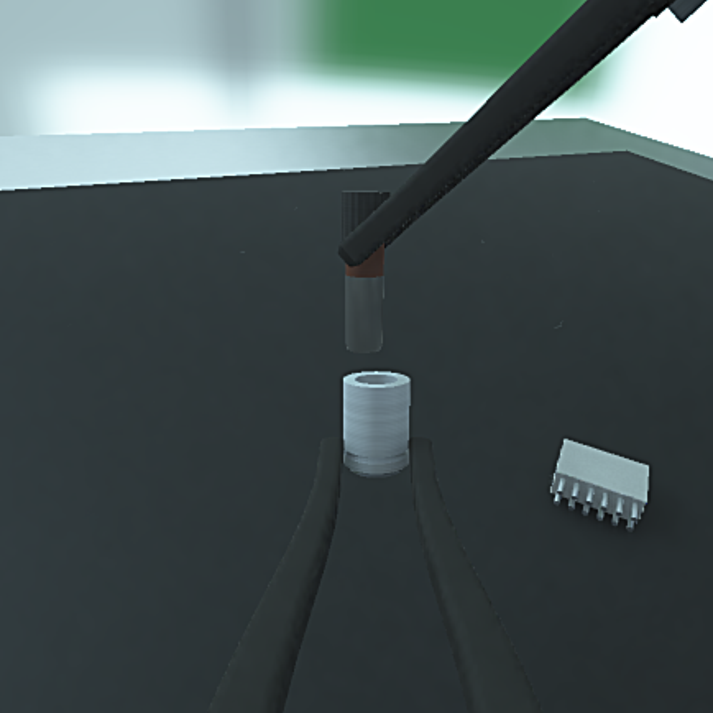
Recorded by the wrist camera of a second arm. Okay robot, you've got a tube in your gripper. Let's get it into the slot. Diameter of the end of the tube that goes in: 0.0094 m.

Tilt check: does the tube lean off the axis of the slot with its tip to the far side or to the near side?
Far side
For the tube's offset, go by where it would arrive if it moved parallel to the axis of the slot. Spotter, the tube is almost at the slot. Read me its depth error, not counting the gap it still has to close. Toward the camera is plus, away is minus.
+3.2 mm
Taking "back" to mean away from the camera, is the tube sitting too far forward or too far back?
too far forward
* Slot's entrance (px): (376, 379)
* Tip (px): (363, 348)
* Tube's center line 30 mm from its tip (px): (365, 230)
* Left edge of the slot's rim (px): (355, 379)
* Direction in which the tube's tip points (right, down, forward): [-0.01, 0.97, 0.23]
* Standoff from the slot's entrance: 8.8 mm
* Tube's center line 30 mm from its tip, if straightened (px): (363, 229)
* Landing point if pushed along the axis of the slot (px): (363, 382)
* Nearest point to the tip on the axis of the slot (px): (376, 346)
